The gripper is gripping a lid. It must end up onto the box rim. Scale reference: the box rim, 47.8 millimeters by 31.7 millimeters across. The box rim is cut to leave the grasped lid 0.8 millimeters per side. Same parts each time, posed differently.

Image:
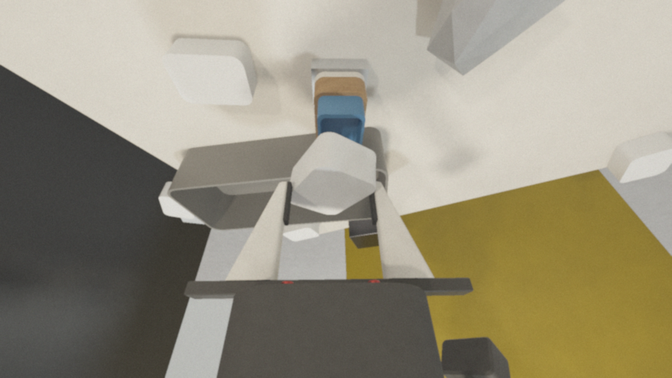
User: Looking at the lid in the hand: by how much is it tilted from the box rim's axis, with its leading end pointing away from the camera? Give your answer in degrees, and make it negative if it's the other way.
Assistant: -6

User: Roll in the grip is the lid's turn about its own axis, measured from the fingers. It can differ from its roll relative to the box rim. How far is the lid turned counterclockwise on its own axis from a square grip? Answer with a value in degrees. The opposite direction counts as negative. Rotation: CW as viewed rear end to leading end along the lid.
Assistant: -29

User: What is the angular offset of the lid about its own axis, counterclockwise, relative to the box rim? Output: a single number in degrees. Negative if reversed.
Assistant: -29
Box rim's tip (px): [340, 141]

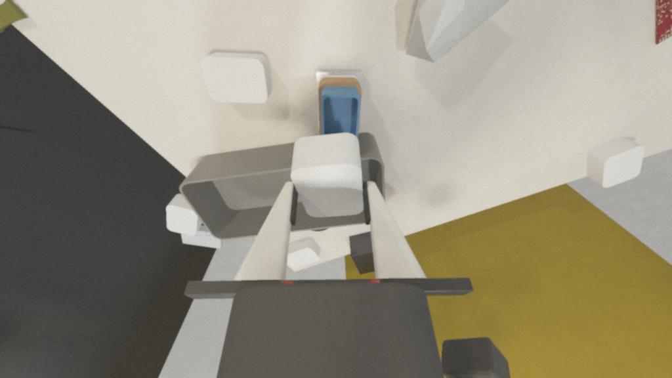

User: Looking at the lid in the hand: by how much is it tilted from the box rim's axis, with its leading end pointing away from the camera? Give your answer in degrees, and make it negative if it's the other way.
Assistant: -16

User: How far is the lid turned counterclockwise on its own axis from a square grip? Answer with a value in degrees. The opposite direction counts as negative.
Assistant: +8

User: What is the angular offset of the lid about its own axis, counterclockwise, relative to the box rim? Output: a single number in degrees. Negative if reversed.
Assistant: +8
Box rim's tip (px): [340, 122]

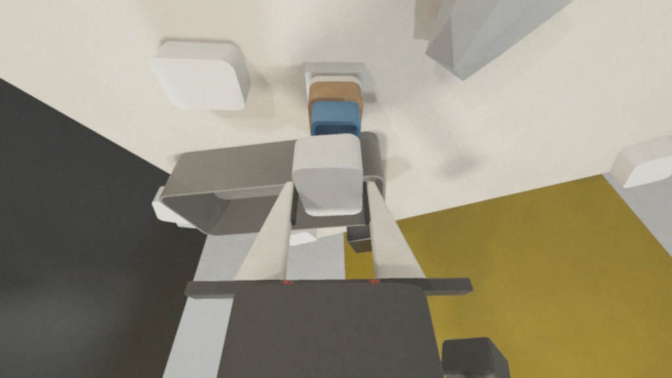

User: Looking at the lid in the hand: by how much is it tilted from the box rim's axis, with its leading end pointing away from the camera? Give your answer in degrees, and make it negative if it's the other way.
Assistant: -2

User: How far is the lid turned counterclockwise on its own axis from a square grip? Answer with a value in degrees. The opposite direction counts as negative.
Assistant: +6

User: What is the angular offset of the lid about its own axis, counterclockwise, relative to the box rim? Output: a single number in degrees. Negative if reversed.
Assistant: +6
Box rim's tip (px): [335, 148]

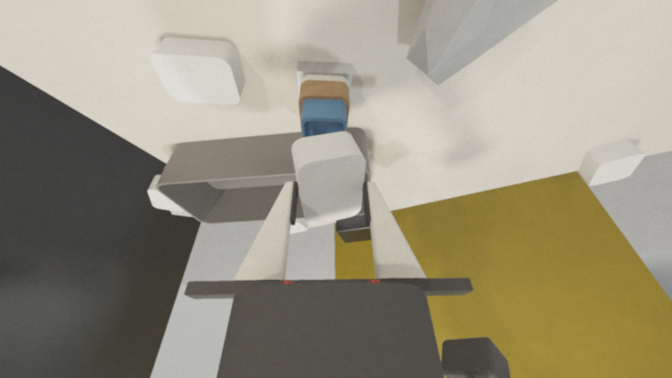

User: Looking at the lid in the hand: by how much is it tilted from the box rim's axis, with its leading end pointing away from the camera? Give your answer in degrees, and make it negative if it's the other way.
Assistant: +11

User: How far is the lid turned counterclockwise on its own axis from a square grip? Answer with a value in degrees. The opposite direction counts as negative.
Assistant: +1

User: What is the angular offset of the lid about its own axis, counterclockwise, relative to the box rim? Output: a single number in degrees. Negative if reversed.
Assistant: +2
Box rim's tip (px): [323, 143]

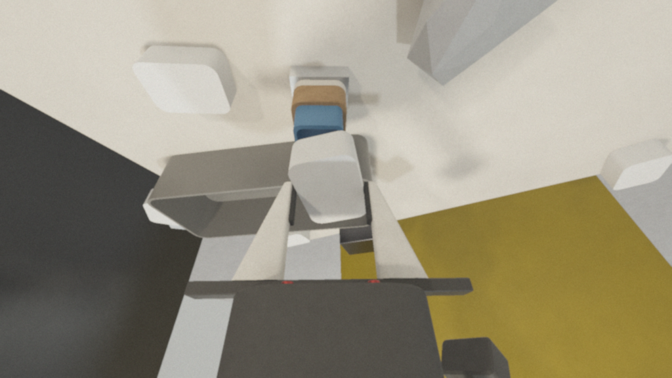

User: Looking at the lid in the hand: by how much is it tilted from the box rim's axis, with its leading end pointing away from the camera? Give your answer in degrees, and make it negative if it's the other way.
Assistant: +9

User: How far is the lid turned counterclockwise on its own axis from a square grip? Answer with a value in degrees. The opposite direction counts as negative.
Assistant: +14

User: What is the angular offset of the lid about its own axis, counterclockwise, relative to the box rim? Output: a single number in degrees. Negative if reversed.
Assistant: +14
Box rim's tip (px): [319, 152]

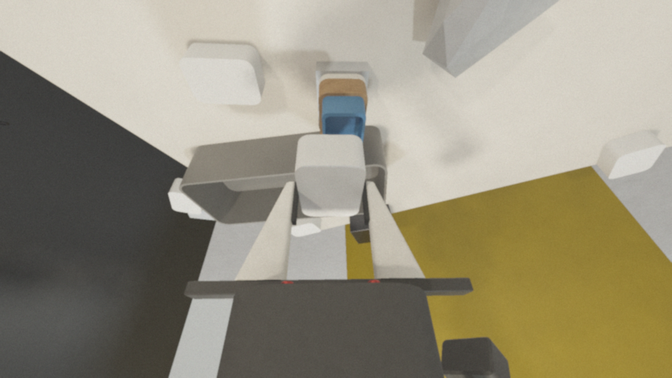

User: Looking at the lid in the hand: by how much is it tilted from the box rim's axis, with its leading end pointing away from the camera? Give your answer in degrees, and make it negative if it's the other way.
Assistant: 0

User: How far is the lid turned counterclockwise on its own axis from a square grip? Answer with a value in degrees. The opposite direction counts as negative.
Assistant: 0

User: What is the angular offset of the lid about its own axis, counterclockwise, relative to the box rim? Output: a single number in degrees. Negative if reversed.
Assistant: 0
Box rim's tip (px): [343, 138]

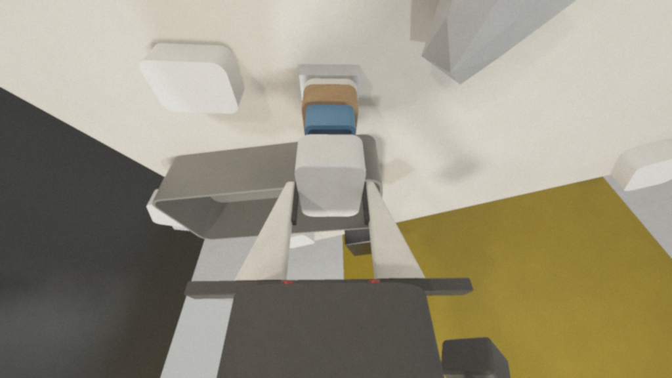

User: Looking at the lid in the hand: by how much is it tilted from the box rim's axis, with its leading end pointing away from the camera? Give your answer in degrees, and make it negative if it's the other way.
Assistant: 0

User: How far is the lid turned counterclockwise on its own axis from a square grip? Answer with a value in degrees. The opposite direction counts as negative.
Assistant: 0

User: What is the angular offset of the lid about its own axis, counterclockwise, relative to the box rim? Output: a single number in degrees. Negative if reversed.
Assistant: 0
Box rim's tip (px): [330, 153]

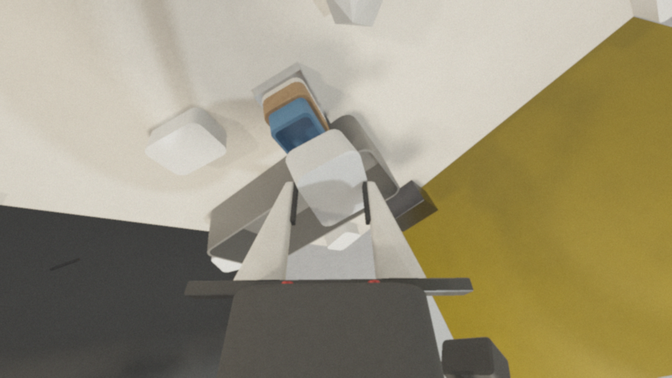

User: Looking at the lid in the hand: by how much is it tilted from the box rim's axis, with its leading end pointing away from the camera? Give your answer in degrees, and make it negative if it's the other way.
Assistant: +3

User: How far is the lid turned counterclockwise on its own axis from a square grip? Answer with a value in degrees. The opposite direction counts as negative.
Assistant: +18

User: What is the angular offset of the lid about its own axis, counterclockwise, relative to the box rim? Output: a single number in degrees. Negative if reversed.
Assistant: -8
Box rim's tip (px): [305, 144]
